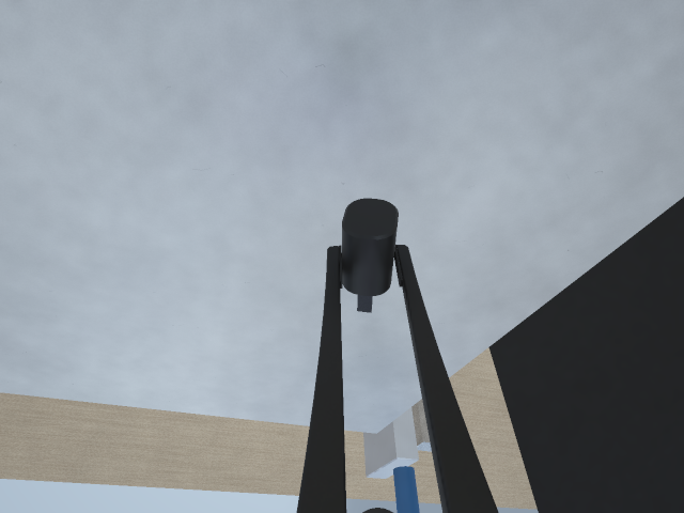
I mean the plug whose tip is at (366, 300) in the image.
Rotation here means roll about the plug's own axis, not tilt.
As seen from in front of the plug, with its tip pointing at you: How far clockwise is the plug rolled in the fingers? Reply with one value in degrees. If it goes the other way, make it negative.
-11

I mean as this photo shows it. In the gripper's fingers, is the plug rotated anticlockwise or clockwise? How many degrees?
11° clockwise

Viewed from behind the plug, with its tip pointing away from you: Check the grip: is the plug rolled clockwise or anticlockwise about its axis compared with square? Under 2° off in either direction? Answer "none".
clockwise
